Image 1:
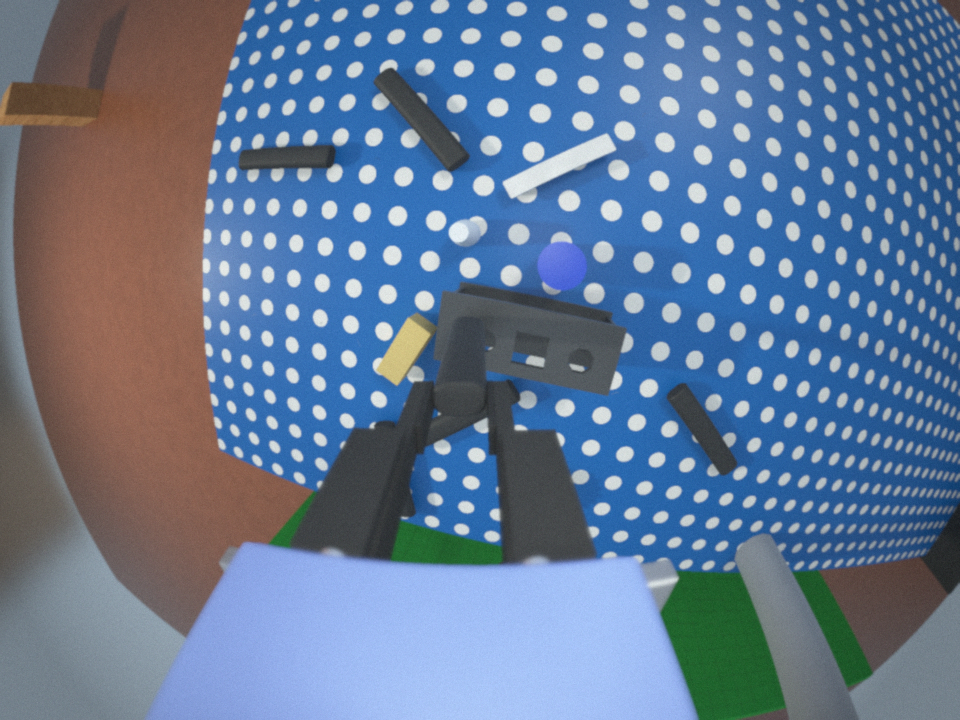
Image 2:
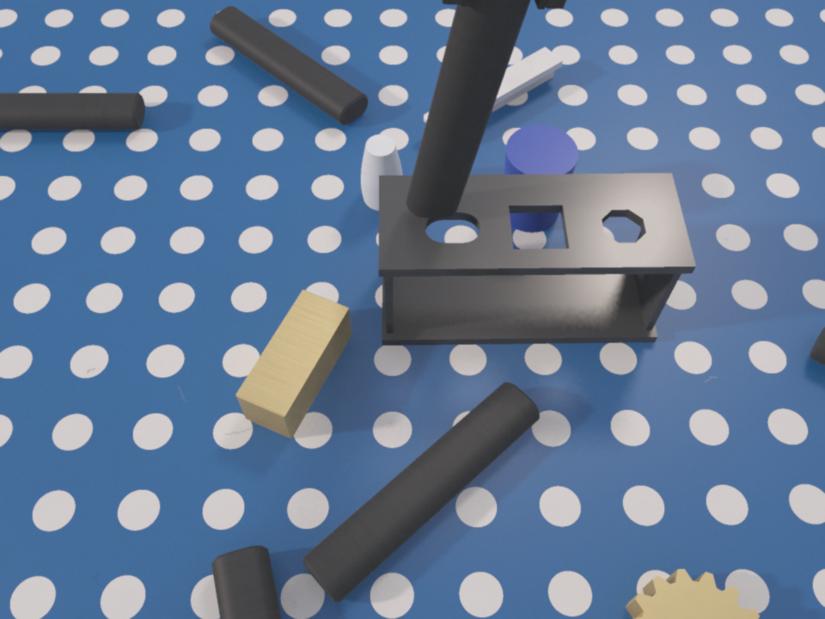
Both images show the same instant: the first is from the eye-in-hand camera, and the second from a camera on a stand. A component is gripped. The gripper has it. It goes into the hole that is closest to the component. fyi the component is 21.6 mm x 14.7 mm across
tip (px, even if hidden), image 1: (467, 327)
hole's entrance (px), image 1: (479, 340)
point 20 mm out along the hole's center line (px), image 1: (474, 348)
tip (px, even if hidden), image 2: (431, 205)
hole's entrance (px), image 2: (452, 227)
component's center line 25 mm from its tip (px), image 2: (444, 163)
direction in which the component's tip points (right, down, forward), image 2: [-0.18, 0.53, 0.83]
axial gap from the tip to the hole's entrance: 4.0 mm
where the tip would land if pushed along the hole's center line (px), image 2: (431, 211)
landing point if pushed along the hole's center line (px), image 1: (469, 325)

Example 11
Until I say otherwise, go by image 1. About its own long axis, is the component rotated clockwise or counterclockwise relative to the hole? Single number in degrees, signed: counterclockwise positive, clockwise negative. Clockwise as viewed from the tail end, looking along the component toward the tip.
9

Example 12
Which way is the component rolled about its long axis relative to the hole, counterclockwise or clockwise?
counterclockwise

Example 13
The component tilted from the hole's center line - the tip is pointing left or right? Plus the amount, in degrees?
left, 10°

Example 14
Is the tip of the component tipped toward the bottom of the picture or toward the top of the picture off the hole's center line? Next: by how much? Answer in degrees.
up, 1°

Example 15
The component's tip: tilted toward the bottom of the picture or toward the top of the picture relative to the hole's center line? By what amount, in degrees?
up, 1°

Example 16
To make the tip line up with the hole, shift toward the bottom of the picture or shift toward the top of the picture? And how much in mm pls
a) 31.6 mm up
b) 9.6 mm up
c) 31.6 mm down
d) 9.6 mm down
d

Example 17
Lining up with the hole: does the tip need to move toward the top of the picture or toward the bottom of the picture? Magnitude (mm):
down, 9.6 mm

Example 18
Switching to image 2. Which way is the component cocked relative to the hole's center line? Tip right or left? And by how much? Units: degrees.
left, 10°

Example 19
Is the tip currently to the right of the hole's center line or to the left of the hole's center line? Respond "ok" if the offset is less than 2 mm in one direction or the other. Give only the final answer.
left
